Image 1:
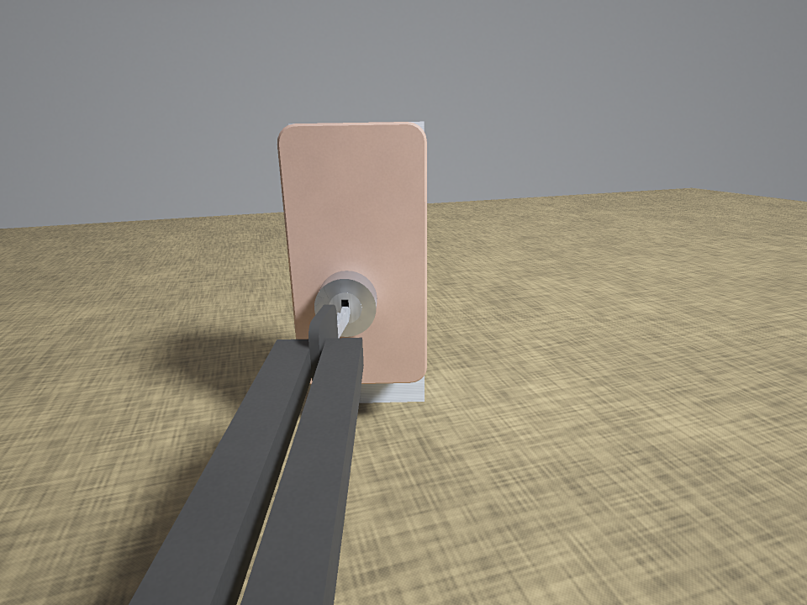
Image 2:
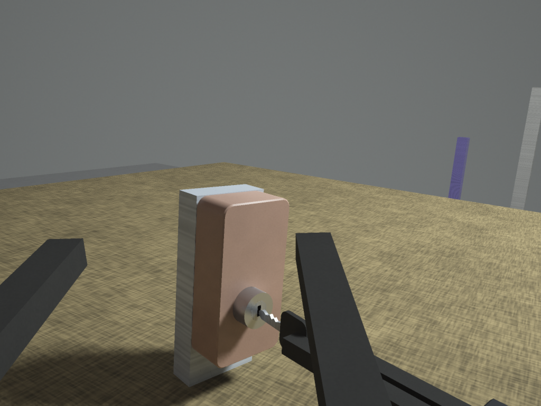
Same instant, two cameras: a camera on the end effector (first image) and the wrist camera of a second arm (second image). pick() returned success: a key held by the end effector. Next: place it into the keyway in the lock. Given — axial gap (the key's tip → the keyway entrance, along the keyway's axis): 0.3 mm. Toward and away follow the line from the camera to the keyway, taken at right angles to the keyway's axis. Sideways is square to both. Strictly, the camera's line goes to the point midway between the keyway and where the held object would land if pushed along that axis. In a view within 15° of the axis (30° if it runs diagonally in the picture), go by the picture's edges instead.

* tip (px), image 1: [347, 310]
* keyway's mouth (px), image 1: [345, 308]
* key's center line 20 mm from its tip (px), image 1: [334, 330]
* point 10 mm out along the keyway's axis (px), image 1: [342, 318]
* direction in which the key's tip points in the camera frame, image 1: [0.10, -0.32, 0.94]
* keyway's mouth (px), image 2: [258, 310]
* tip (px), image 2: [260, 311]
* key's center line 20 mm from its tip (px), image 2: [280, 325]
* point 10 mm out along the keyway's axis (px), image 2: [270, 317]
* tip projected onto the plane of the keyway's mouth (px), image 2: [259, 311]
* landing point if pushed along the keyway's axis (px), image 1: [347, 310]
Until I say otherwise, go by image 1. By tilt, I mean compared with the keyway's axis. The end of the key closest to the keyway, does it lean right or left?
It leans right.
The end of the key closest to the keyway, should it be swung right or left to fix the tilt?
It should be swung left.
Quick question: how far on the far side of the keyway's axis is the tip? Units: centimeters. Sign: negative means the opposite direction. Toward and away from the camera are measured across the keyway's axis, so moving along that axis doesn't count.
0.05
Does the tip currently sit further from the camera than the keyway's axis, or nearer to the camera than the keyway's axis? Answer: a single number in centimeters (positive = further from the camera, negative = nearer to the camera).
0.05
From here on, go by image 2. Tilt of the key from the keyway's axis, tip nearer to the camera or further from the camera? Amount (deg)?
6 deg further
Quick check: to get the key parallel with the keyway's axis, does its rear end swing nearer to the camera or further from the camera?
further
